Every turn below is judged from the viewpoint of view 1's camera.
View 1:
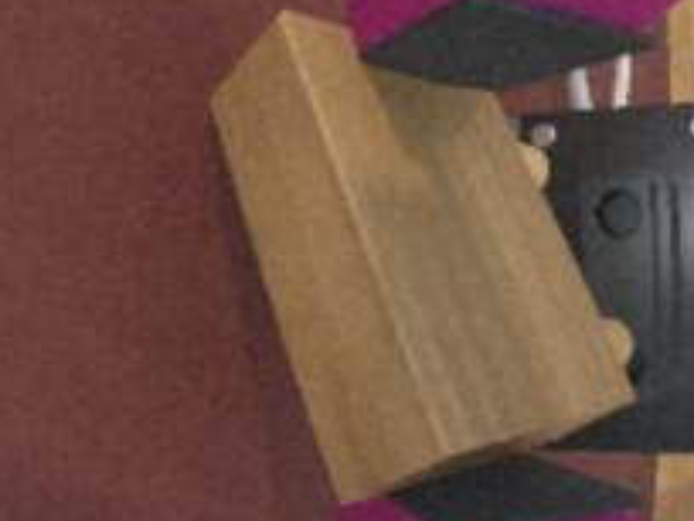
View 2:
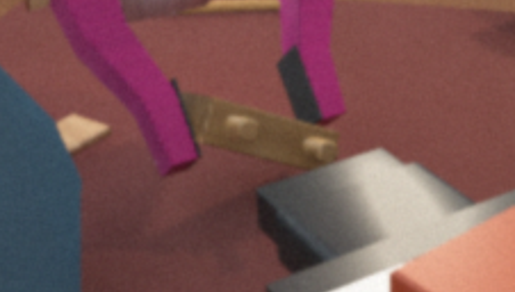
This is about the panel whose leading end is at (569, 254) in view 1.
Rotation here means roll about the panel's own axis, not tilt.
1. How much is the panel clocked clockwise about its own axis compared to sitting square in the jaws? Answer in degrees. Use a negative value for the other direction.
-30.1
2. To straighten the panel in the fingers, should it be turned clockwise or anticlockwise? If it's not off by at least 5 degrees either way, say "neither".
Clockwise
